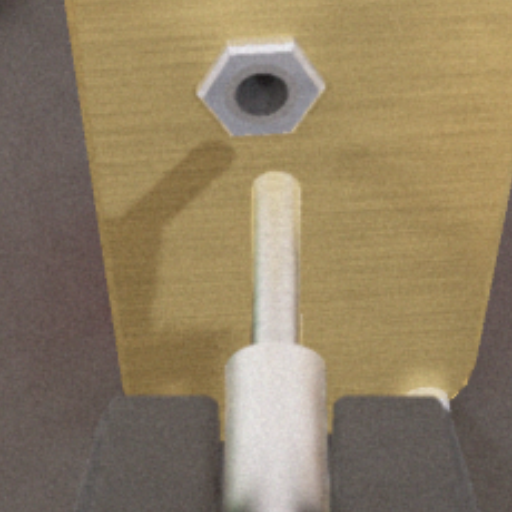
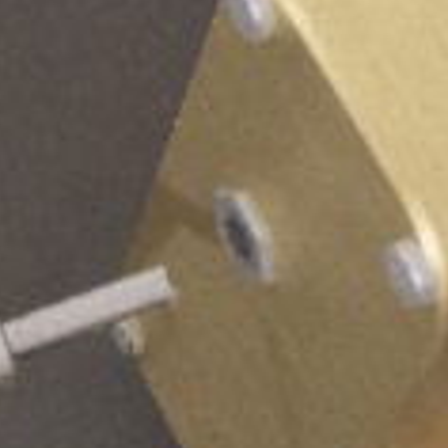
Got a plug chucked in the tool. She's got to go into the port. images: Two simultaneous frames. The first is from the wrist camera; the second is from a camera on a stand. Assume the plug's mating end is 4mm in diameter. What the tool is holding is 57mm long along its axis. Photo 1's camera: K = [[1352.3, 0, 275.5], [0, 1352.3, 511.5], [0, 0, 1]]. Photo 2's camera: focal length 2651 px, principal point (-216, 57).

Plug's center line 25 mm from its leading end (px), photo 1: (276, 448)
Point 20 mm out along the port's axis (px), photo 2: (59, 312)
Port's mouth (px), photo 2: (238, 238)

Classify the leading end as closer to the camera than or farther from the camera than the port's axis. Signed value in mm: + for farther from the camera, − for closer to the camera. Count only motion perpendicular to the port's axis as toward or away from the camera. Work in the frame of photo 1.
+3.0

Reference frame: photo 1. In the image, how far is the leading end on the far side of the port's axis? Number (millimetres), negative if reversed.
+3.0

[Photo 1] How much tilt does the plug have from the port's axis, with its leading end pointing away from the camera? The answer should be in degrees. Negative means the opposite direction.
-8
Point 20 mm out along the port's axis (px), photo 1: (283, 269)
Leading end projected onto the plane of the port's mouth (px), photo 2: (236, 255)

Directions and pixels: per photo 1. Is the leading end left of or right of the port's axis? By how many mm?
Right, 0.3 mm

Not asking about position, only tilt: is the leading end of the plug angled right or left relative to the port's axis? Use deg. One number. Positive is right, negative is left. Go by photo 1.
+6

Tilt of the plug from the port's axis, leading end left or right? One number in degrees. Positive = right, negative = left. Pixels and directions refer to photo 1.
+6
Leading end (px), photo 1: (276, 181)
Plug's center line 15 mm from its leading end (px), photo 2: (29, 334)
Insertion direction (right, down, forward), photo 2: [0.91, -0.34, 0.22]
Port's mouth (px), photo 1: (261, 94)
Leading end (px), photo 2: (171, 282)
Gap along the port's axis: 7.4 mm
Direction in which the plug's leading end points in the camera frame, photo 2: [0.94, -0.34, 0.05]
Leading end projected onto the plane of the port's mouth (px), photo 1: (268, 121)

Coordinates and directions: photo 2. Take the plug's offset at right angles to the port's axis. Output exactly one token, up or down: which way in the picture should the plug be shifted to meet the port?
up

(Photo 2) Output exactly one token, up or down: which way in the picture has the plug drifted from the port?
down
